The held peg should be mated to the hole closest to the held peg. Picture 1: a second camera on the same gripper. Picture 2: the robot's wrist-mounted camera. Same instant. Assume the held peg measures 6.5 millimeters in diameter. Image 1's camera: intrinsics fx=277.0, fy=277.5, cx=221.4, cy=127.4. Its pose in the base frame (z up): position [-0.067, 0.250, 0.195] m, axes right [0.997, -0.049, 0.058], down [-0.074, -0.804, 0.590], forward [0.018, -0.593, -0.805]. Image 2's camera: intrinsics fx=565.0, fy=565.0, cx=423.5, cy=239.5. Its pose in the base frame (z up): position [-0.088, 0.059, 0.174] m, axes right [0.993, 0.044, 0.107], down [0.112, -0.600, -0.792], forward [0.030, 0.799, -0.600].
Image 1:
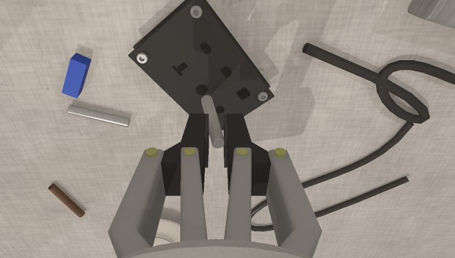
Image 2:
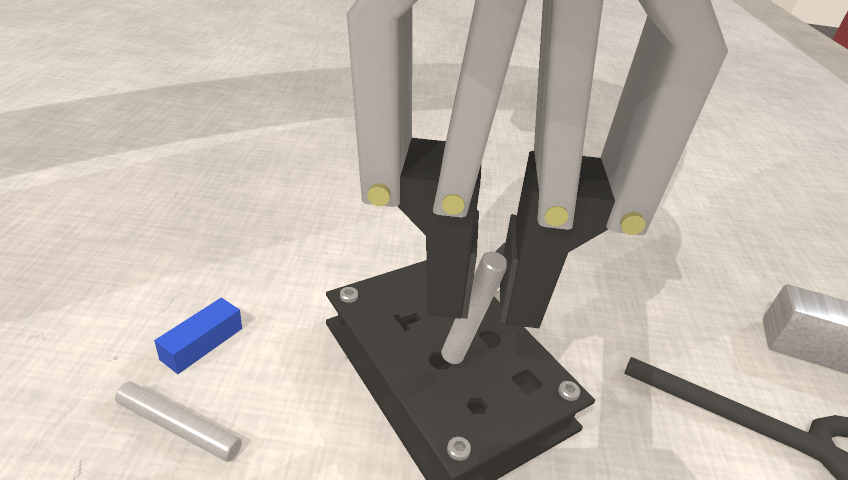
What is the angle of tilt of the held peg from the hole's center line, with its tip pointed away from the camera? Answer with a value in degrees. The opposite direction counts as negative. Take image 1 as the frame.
-4.0
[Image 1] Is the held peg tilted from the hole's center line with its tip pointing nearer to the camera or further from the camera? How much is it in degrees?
Nearer, 4.0 degrees
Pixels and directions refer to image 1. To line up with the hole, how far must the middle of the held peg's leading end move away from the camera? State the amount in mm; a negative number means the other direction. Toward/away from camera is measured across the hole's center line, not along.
-3
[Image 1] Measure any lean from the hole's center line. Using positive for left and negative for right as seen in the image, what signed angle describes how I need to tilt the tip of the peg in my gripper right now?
-8.0°
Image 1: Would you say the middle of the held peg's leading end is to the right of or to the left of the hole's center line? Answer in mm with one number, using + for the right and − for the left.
3
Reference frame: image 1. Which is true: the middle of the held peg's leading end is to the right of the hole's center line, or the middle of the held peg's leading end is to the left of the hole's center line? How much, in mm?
Right, 3 mm
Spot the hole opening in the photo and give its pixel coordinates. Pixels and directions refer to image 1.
[201, 89]
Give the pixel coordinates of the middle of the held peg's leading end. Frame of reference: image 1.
[206, 99]
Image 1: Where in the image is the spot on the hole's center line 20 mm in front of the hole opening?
[201, 107]
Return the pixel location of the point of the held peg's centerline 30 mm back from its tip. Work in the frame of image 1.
[215, 132]
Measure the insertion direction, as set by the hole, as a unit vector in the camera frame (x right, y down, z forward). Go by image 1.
[-0.06, -0.59, 0.81]
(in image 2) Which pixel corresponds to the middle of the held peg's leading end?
[452, 355]
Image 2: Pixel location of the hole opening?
[440, 359]
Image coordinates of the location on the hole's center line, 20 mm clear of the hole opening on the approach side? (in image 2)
[449, 310]
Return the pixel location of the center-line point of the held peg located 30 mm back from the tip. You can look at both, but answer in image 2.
[484, 283]
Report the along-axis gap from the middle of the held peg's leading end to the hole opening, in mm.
6 mm
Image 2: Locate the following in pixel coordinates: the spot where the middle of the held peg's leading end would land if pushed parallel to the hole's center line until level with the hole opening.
[449, 369]
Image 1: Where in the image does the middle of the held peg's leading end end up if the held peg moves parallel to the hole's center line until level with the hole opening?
[206, 94]
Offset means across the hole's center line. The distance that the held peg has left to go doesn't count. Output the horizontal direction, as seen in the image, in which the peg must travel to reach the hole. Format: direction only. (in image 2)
left
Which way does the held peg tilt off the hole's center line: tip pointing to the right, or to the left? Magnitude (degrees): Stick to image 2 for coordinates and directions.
Left, 8.2 degrees
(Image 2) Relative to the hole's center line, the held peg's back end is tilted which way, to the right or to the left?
Right
